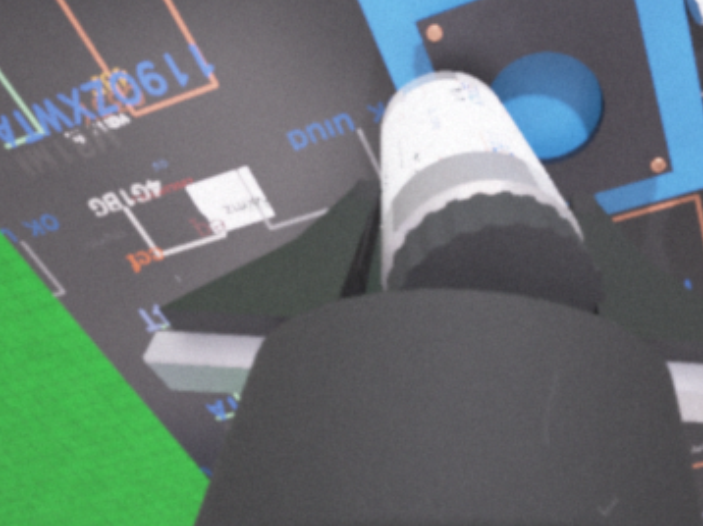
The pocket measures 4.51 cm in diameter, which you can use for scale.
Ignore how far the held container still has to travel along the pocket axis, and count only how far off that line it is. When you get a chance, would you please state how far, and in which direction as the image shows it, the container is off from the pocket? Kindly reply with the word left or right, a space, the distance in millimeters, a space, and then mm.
left 36.9 mm
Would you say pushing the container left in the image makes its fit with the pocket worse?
Yes
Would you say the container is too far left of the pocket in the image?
Yes
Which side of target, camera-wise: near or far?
Far.
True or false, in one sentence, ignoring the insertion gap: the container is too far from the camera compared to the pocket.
True, it is too far from the camera.
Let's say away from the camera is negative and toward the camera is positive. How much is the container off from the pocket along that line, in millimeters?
-1.5 mm
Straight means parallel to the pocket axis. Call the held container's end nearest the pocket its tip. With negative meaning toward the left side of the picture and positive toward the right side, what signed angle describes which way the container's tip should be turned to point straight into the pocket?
+11.1°
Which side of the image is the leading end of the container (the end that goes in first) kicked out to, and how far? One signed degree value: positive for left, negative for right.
11.1°
